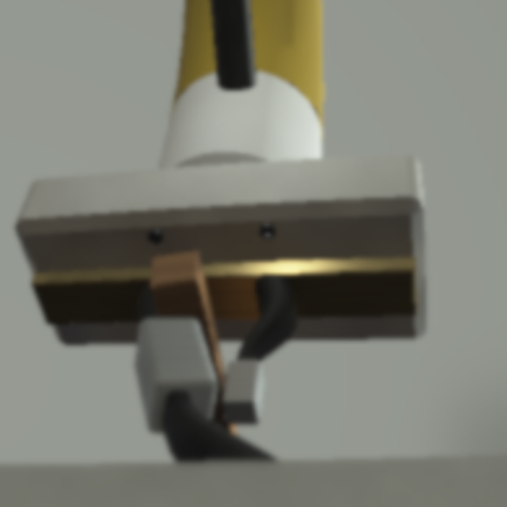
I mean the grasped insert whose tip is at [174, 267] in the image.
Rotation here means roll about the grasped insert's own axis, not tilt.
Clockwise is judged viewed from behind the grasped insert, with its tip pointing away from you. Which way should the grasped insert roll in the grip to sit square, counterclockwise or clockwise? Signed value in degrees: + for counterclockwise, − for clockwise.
8.2
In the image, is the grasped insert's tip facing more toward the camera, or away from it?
toward
